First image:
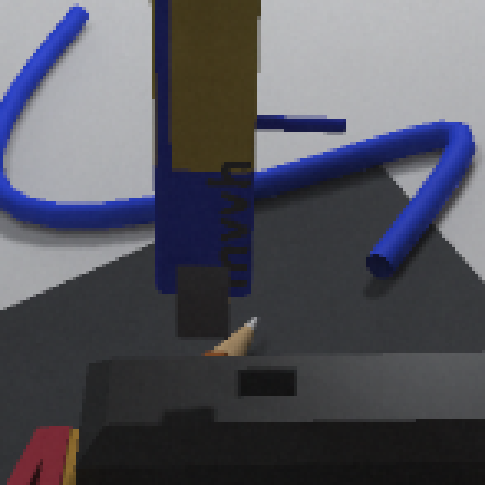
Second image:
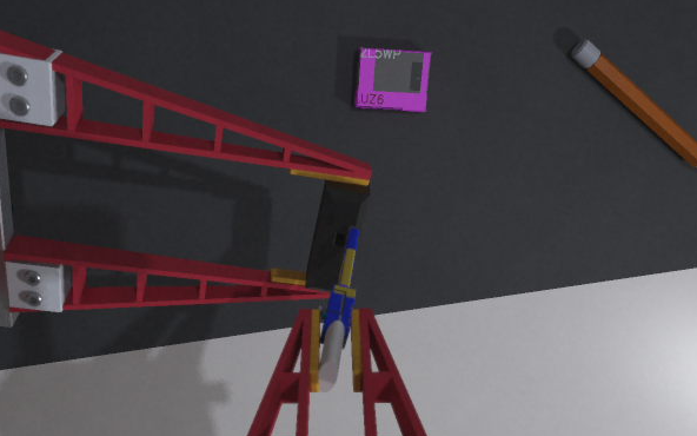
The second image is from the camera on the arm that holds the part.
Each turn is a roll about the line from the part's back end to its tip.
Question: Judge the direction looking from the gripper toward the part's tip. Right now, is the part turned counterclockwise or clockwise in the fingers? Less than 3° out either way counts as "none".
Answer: clockwise

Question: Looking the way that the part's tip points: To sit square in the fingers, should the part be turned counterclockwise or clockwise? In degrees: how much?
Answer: 13° counterclockwise
